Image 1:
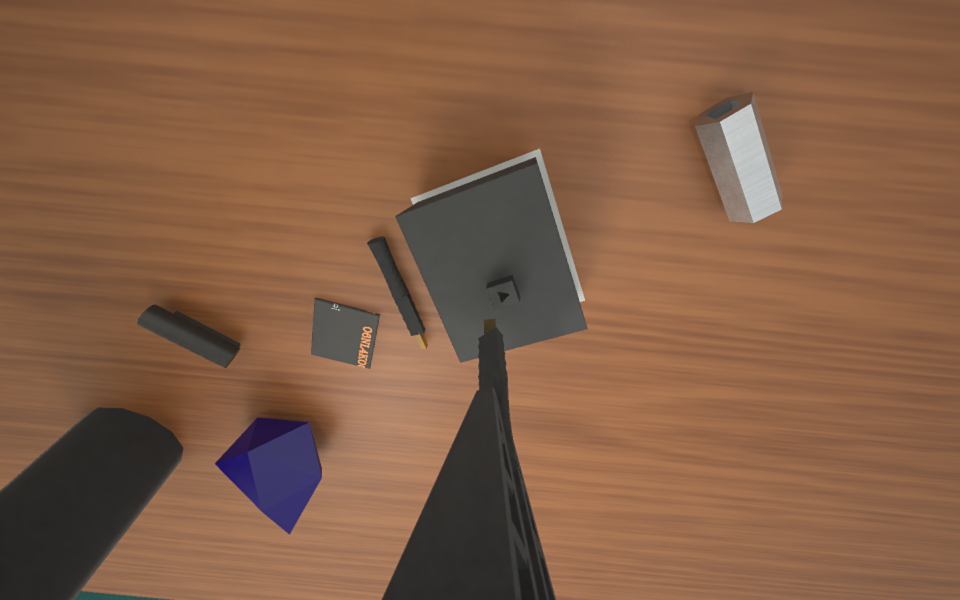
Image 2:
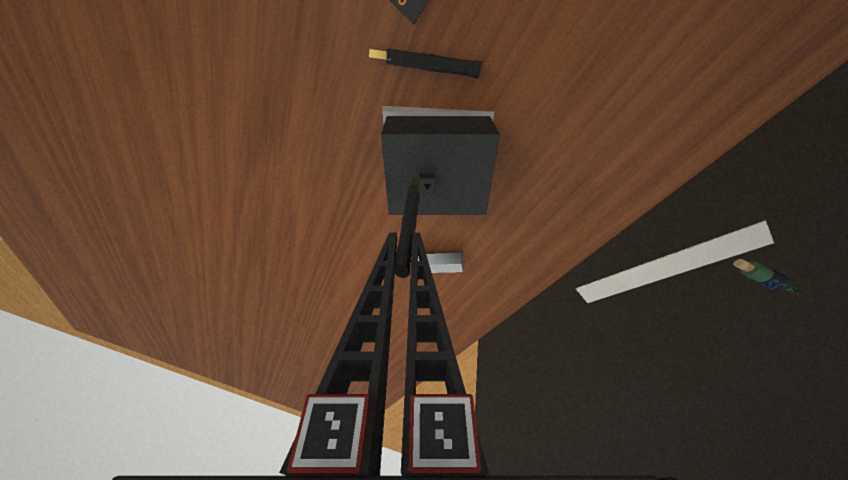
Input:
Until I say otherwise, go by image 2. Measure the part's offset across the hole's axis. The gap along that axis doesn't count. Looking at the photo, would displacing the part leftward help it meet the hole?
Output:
No

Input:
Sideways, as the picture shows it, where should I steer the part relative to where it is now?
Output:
Further right

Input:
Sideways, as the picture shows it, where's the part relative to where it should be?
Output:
Too far left

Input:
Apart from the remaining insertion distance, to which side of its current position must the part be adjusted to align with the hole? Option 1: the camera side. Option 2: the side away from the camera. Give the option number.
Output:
2

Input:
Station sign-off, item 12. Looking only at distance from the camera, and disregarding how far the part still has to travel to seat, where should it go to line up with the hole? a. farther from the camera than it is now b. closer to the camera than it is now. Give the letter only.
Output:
a

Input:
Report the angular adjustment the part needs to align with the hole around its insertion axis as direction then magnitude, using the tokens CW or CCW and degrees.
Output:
CW 15

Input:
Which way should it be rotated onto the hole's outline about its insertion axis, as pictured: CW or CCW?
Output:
CW

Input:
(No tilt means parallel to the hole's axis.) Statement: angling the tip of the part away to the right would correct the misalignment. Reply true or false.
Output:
false

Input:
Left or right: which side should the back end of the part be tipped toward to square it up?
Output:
Right

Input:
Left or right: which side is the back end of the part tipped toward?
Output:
Left

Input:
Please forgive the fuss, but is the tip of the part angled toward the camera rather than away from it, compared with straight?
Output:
Yes

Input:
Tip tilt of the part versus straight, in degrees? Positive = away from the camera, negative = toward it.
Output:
-6°

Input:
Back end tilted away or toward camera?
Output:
away
